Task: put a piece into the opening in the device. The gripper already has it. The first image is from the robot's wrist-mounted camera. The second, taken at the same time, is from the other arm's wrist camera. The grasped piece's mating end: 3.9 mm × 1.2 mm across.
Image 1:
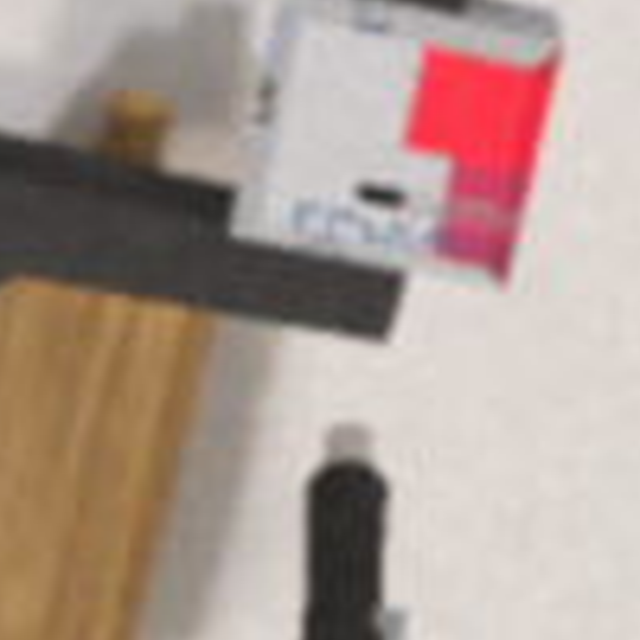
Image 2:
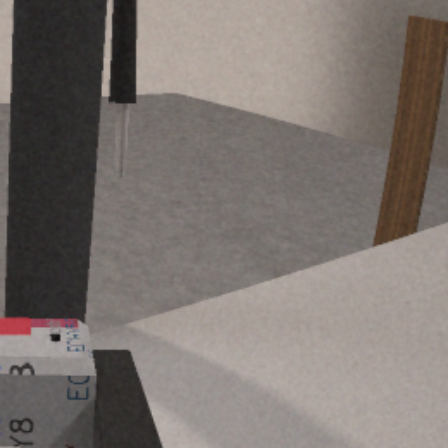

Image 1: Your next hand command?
Roll the piece 11 degrees clockwise, as seen from its rear end. Move the piece 2 mm right and 10 mm closer to the camera. Then push it straight in.
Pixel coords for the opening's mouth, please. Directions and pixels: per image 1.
(380, 195)
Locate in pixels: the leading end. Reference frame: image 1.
(349, 427)
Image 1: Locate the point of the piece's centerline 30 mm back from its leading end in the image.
(343, 586)
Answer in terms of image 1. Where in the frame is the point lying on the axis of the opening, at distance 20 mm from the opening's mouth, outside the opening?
(380, 264)
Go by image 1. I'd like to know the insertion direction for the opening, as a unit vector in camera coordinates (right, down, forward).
[0.00, -0.33, 0.94]
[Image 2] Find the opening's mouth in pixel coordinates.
(55, 337)
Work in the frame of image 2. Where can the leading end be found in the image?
(120, 176)
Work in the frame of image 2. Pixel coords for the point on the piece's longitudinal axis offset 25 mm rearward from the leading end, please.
(124, 27)
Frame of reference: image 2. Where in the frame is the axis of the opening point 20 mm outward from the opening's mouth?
(57, 227)
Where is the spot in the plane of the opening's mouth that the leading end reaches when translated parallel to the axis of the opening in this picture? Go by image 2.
(113, 338)
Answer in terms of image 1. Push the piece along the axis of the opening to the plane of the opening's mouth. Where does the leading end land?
(354, 310)
